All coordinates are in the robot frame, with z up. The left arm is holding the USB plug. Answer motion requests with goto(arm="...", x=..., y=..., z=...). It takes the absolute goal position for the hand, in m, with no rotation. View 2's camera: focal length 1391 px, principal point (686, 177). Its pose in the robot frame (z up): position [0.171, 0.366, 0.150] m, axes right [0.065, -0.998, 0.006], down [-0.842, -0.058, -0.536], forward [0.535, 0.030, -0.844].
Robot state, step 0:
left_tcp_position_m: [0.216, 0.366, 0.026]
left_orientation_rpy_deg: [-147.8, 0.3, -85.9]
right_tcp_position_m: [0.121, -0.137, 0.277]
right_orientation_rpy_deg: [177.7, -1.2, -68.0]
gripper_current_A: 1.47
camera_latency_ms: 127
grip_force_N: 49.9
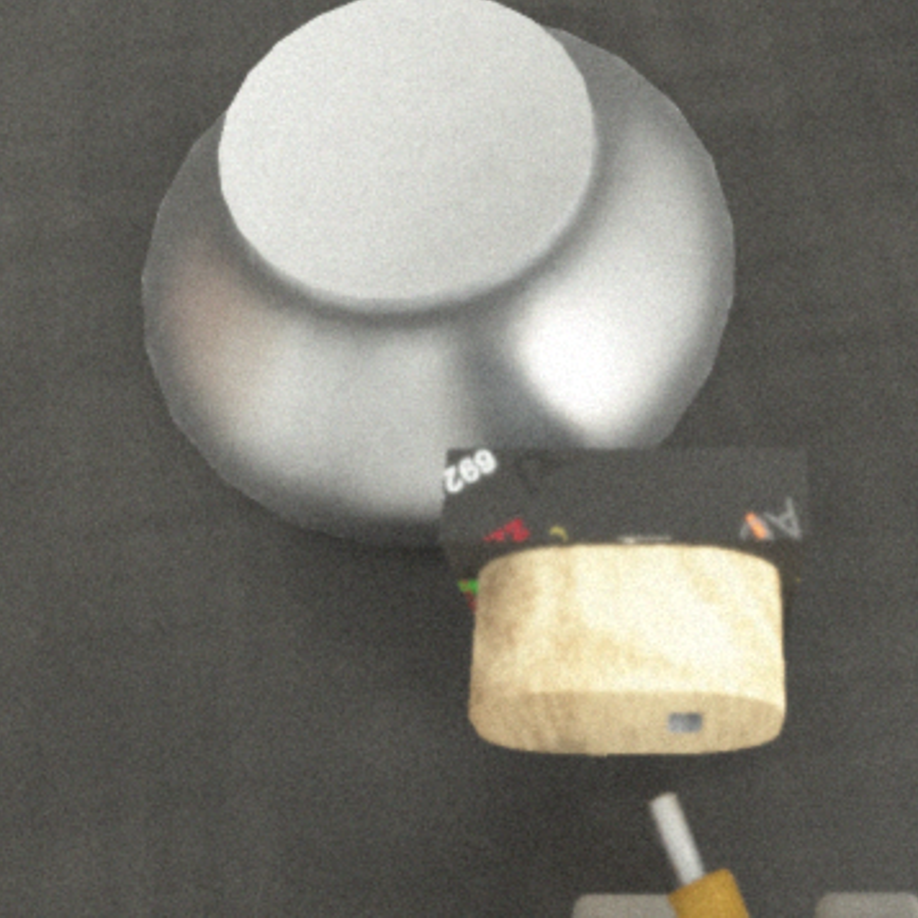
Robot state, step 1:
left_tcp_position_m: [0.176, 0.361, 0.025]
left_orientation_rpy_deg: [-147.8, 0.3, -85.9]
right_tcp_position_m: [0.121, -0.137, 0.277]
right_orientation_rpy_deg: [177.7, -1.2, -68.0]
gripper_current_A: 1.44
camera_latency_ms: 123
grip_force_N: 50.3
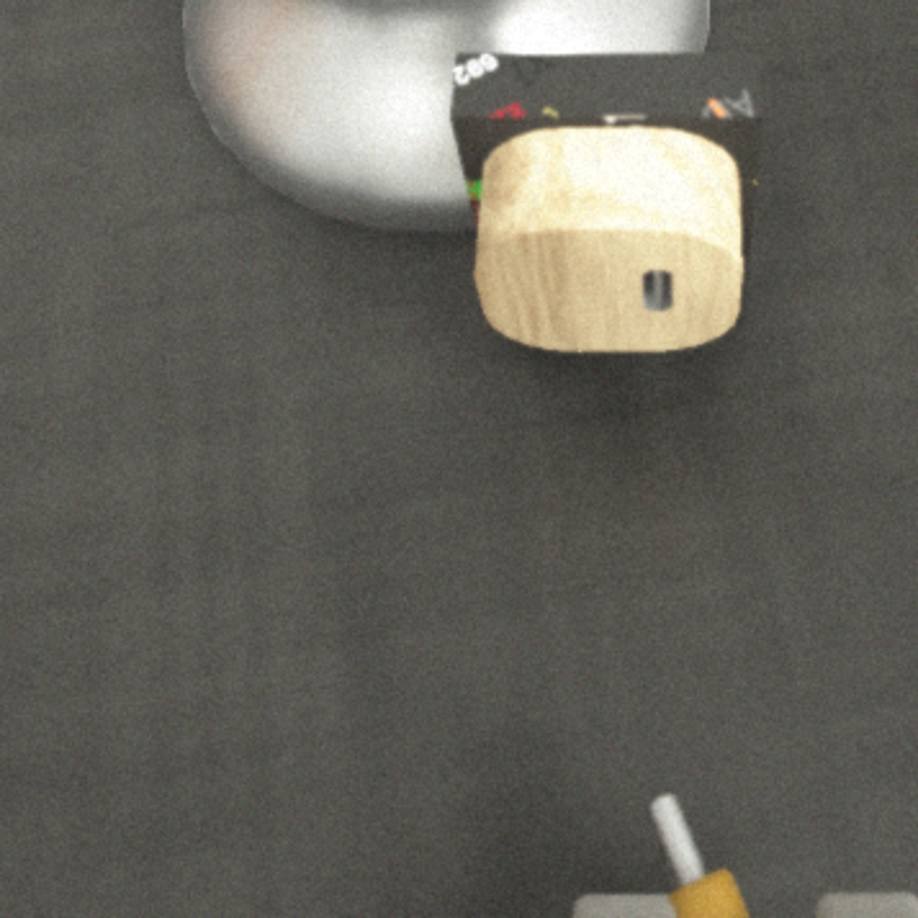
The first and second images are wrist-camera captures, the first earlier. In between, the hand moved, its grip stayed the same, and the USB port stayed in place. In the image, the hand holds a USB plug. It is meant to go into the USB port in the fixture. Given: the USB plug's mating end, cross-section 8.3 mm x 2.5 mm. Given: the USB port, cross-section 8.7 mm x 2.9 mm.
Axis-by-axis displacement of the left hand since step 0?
[-0.040, -0.005, -0.001]
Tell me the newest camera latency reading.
123 ms
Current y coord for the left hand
0.361 m
